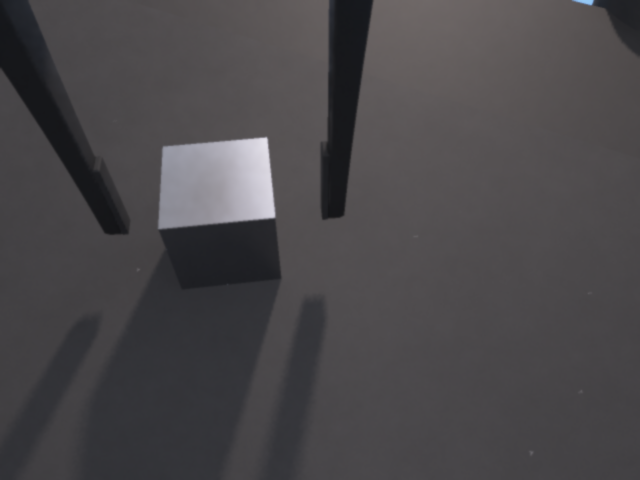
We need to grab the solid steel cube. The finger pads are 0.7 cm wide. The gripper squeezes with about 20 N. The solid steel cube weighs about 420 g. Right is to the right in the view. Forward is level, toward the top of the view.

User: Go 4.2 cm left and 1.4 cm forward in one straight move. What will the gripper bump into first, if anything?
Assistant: The solid steel cube
